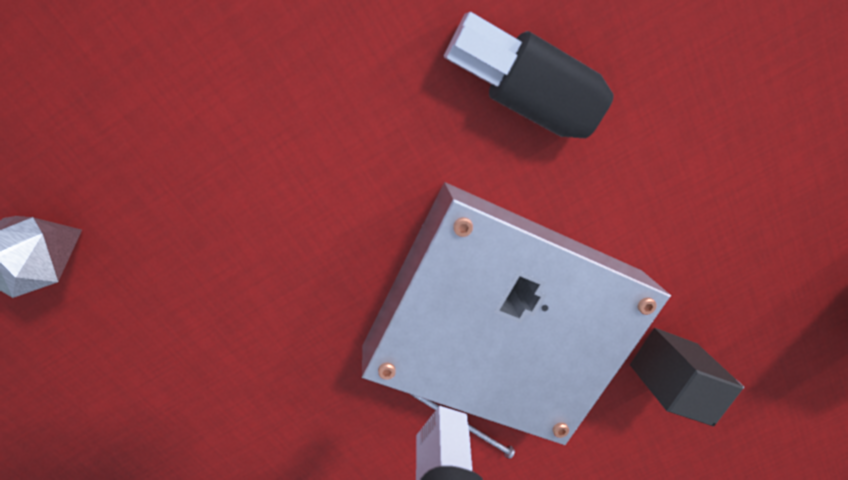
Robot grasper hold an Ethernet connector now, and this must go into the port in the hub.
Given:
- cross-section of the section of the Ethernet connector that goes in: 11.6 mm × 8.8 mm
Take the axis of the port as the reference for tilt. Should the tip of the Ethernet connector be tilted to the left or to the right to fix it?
The tip should be tilted to the left.
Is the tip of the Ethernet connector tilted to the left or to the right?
The tip is tilted to the right.
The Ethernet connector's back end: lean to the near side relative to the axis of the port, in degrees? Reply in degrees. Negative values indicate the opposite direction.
-11
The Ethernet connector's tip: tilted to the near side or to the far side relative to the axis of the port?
Near side
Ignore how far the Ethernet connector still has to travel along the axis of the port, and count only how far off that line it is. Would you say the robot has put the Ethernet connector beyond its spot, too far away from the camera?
Yes
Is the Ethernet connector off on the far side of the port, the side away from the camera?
Yes
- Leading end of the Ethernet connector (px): (441, 424)
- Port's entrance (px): (519, 297)
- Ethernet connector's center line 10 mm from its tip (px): (442, 466)
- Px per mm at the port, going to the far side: 3.1
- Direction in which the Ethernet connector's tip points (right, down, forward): [0.01, -0.58, 0.82]
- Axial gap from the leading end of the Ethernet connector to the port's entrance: 34.3 mm
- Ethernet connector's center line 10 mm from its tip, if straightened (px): (447, 458)
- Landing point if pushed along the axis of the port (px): (425, 339)
